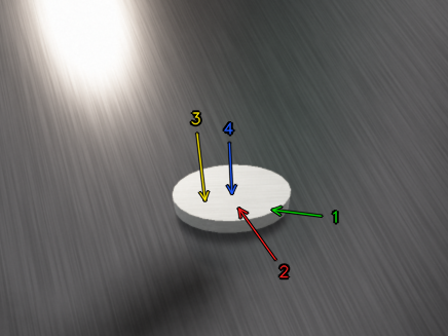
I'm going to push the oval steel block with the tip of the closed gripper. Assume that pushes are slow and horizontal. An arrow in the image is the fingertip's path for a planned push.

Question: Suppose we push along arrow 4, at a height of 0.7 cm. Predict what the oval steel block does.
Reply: It slides along with almost no turn.
